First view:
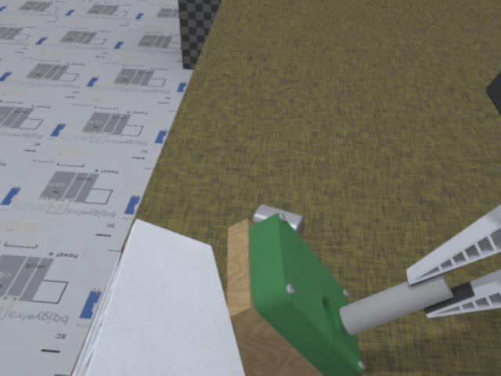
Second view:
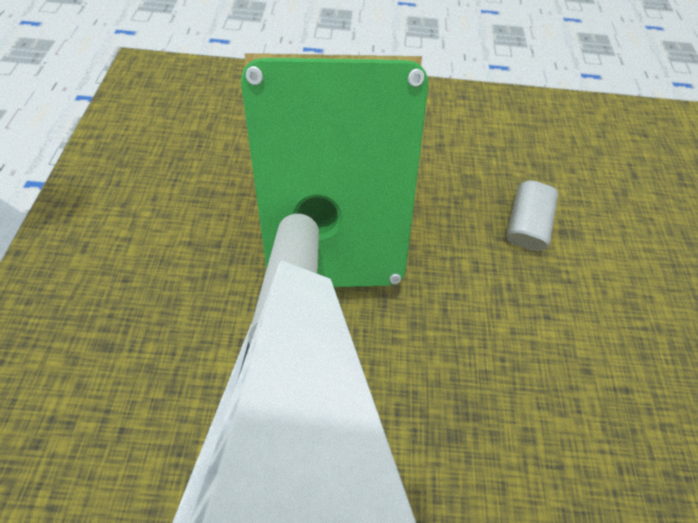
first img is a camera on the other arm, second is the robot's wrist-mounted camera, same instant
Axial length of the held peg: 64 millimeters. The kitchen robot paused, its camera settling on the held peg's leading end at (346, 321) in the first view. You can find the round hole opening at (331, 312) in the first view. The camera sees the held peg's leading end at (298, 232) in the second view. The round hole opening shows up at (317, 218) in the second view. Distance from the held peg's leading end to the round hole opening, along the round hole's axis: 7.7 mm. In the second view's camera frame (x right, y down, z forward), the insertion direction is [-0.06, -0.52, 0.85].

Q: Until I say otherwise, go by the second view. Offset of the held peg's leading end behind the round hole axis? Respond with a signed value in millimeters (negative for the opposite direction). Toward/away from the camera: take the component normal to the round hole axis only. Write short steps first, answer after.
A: The second view: tip at (298, 232), round hole at (317, 218)
The first view: tip at (346, 321), round hole at (331, 312)
Let g be the gap along the axis, d the offset away from the second view's camera, and s the offset to the right in the second view
s ≈ -7.7 mm
In the second view it looks 6.6 mm out along the axis: 0.41 g + 0.91 d + 0.06 s = 6.6
In the first view it looks 6.6 mm out along the axis: 0.96 g + 0.2 d + 0.21 s = 6.6
Solving: g = 7.7 mm, d = 4.3 mm
Answer: 4.3

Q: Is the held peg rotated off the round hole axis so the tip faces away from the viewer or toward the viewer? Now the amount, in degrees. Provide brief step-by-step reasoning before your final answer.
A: If it were straight, the held peg would be seen about 27° from end-on
It's seen about 28° from end-on
Its tail end leans 28 - 27 = 1° away from the viewer, so its tip points toward the viewer
Answer: Toward, 1°
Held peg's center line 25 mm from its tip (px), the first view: (383, 306)
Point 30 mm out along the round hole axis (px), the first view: (374, 294)
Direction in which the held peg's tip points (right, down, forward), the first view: [-0.84, 0.43, 0.32]
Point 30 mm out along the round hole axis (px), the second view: (316, 251)
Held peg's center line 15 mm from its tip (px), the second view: (295, 250)
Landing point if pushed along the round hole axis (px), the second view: (299, 224)
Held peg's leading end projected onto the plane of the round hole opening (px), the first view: (335, 325)

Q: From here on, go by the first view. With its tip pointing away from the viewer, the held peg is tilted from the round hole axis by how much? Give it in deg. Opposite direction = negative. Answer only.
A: 0

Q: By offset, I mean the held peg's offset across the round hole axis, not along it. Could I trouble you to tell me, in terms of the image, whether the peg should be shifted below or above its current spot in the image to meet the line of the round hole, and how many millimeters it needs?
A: Above, 8.4 mm

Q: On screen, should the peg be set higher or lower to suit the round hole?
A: higher
